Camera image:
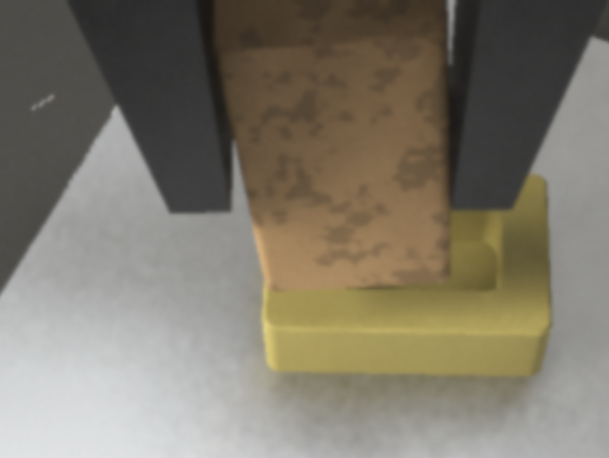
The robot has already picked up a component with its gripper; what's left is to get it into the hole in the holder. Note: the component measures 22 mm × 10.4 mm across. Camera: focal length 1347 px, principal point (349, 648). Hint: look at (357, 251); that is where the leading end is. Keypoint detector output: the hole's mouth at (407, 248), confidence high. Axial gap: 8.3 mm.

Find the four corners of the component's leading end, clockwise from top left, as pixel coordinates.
(266, 221), (447, 210), (451, 283), (265, 293)

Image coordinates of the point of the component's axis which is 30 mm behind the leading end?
(336, 65)

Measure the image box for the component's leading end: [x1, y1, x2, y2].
[265, 210, 451, 293]

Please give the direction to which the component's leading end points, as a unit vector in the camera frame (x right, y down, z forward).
[0.07, 0.34, 0.94]

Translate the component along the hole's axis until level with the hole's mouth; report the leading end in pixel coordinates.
(357, 293)

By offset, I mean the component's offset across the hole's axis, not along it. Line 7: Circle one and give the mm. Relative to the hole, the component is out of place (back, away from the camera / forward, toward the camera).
Forward, toward the camera, 6.9 mm

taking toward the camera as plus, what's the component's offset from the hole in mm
+6.9 mm

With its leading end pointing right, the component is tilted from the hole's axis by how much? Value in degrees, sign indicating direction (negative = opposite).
4

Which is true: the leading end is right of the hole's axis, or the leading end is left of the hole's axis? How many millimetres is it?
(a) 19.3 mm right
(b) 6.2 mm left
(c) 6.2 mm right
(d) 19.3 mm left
b

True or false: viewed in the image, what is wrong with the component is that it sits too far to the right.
False

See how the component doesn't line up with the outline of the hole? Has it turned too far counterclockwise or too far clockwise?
counterclockwise

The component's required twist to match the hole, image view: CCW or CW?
CW
